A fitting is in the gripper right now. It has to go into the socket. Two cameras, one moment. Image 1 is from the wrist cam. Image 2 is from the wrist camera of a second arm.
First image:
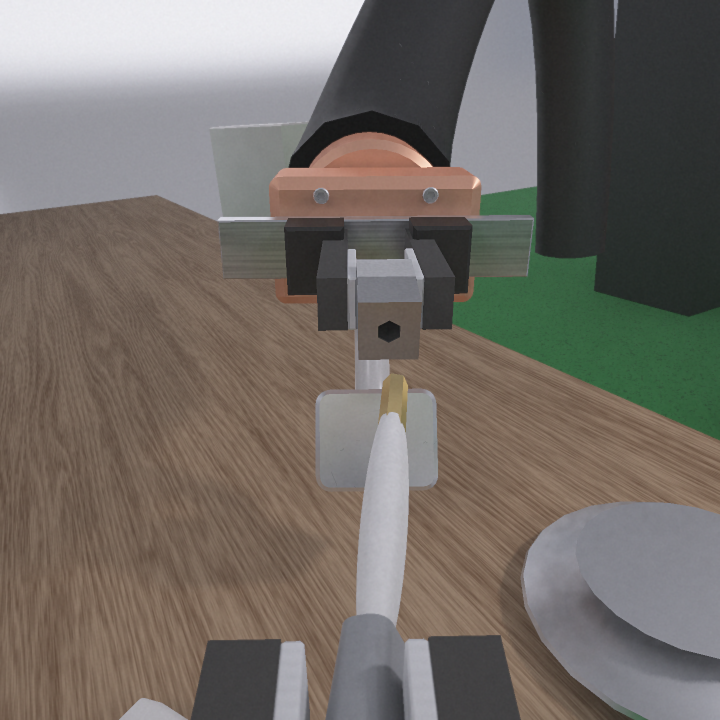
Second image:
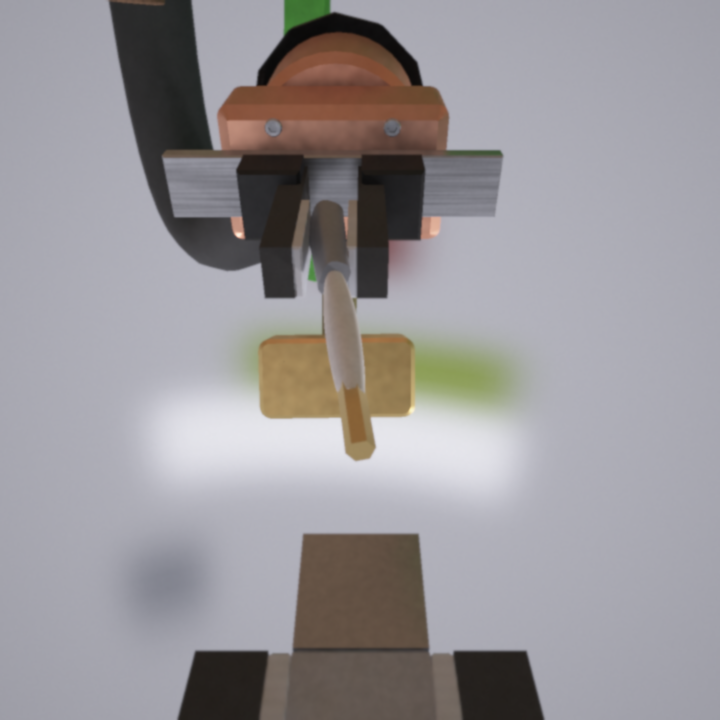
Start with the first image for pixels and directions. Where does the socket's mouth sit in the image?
[389, 331]
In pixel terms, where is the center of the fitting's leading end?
[395, 382]
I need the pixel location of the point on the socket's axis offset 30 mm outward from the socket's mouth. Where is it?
[399, 417]
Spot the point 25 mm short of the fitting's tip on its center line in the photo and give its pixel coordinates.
[388, 475]
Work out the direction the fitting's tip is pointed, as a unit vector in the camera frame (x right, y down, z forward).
[0.09, -0.51, 0.85]
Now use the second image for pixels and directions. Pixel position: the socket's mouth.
[360, 569]
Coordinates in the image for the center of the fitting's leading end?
[360, 451]
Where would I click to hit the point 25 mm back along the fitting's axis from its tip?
[345, 351]
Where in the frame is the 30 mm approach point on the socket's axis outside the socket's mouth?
[360, 404]
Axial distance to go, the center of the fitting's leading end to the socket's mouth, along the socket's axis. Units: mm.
19 mm
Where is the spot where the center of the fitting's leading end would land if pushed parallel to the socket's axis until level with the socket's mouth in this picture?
[360, 568]
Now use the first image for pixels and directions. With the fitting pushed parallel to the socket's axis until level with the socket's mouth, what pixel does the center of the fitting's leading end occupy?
[389, 332]
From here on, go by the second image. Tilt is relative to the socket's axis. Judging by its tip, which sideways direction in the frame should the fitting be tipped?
Left
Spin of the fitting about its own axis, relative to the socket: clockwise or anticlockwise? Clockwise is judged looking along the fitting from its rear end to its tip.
Anticlockwise
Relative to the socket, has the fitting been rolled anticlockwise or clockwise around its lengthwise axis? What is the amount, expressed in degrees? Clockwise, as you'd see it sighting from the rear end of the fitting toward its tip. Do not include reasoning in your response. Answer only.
22 deg anticlockwise
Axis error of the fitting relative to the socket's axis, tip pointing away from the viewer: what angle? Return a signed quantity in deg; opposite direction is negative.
0
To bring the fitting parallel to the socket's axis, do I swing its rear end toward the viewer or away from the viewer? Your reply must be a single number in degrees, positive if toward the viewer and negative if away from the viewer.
0
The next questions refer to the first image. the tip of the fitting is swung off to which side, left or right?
right
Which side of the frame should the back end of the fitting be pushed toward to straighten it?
Right
